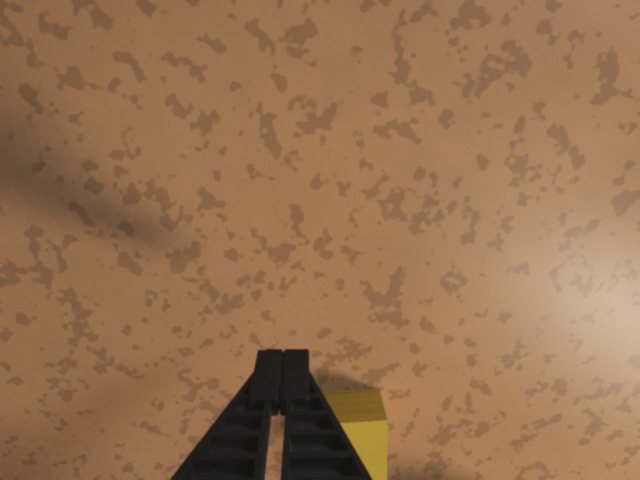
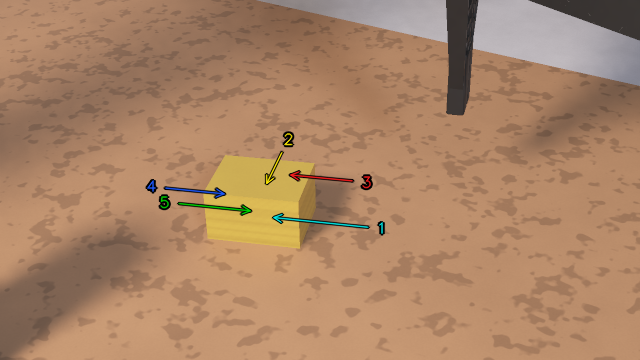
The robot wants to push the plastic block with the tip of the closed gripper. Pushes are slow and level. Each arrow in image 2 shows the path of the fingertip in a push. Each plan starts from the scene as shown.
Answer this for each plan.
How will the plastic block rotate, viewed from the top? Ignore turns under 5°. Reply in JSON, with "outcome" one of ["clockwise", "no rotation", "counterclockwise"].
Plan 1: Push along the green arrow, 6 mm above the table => {"outcome": "no rotation"}
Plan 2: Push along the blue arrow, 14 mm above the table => {"outcome": "no rotation"}
